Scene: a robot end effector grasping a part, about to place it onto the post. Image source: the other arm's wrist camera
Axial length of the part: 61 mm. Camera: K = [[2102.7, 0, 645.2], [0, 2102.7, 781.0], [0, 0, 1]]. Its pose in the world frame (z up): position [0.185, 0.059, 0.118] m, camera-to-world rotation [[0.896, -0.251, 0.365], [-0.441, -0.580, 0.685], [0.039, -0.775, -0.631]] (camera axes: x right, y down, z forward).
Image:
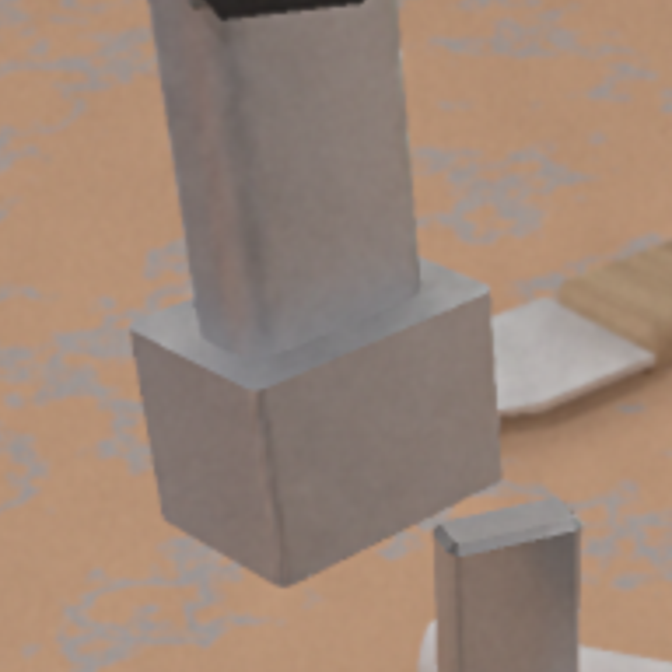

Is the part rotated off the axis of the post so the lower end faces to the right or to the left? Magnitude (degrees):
Right, 3°
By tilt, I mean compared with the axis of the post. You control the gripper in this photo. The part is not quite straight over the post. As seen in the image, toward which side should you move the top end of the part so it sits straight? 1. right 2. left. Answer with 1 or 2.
1
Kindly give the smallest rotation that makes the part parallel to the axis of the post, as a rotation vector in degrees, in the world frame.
[3, 2, 0]
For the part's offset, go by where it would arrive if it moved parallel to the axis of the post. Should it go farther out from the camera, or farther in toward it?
Farther out from the camera, 5 mm.
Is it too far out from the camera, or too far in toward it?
Too far in toward the camera, 5 mm.
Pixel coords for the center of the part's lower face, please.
[334, 499]
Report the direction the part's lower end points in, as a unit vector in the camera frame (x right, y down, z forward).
[0.01, 0.79, 0.61]
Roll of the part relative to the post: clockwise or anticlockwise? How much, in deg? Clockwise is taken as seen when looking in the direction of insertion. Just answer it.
Anticlockwise, 20°
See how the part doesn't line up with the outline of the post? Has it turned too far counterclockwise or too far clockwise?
counterclockwise
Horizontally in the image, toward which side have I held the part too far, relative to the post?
The left.
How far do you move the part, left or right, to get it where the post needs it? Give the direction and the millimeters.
14 mm right
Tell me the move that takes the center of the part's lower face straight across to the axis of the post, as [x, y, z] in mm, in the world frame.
[14.8, 0.2, 0.0]
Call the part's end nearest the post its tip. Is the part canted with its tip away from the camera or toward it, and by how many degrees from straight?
Tip toward the camera, 2°
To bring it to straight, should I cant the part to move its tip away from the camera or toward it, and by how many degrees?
Tip away from the camera, 2°
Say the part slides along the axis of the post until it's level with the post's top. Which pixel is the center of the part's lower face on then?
[338, 559]
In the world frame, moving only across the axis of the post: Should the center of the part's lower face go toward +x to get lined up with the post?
Yes
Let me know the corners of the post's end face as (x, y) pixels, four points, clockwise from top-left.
[439, 522], [557, 496], [575, 517], [456, 544]
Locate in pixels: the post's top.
[507, 520]
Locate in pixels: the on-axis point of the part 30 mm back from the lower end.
[290, 123]
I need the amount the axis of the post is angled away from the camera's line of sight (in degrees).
58°
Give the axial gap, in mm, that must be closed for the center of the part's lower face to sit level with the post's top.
6 mm
